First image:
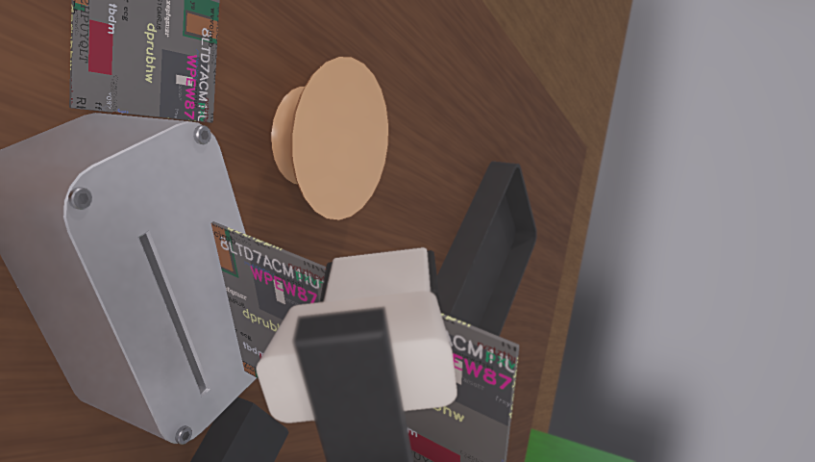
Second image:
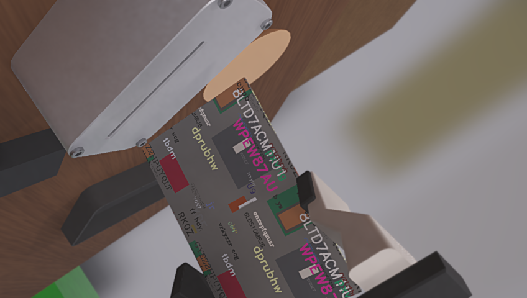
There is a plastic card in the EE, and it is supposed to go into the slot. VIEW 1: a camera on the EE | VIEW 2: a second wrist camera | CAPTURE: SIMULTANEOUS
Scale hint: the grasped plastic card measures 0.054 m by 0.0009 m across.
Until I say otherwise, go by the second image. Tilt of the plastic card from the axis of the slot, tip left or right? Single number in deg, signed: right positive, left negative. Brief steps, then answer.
Tip at [190, 114]
50 mm back along its center line: [249, 229]
If it were straight, that would be at [266, 219]
The difference has a component of 19.3 px left
At about 2.69 px/mm, that's 19.3 / 2.69 = 7.2 mm
Its back end leans asin(7.2 / 50) = 8° that way, so its tip points right
Answer: 8
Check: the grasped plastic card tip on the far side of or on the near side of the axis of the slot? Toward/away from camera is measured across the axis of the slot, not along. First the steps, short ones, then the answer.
The second image: tip at [190, 114], slot at [153, 93]
The first image: tip at [229, 302], slot at [177, 319]
Let g be the gap along the axis, d the offset away from the second image's camera, and s the offset to the right in the second image
s ≈ 6.6 mm
In the second image it looks 14.3 mm out along the axis: 0.93 g + 0.37 d - 0.01 s = 14.3
In the first image it looks -8.9 mm across the axis (down is positive): -0.41 d - 0.91 s = -8.9
Solving: g = 12.6 mm, d = 7.1 mm
Answer: Far side
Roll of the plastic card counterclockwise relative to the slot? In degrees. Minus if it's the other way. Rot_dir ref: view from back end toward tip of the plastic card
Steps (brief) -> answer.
Across its tip, its midline runs from [144, 146] to [241, 78]
Matched to the slot, that would run from [144, 146] to [241, 78]
So it's rolled about 0°
Answer: 0
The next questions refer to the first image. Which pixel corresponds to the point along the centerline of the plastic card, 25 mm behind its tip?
[297, 334]
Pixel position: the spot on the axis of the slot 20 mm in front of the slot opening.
[228, 336]
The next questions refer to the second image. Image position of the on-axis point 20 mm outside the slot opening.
[183, 135]
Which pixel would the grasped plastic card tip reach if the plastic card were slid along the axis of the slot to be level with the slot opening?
[171, 89]
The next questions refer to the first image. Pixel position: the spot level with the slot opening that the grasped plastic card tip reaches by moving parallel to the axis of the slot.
[198, 293]
